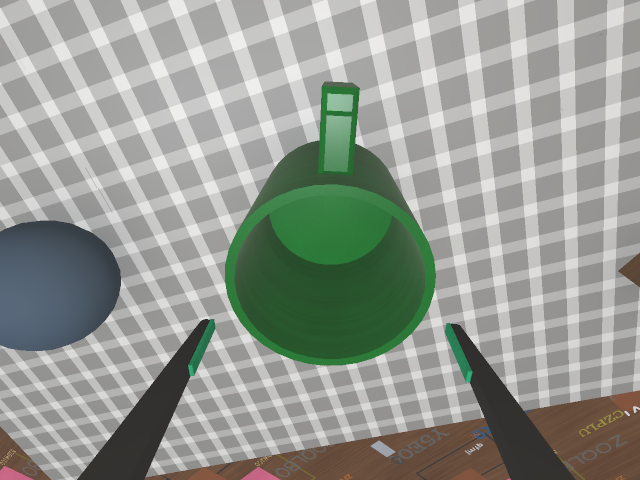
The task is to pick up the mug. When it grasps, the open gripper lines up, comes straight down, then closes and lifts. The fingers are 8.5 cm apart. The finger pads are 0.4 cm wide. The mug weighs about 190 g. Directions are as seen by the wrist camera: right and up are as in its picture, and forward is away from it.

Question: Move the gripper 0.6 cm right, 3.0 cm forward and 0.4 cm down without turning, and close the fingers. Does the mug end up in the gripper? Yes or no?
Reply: No
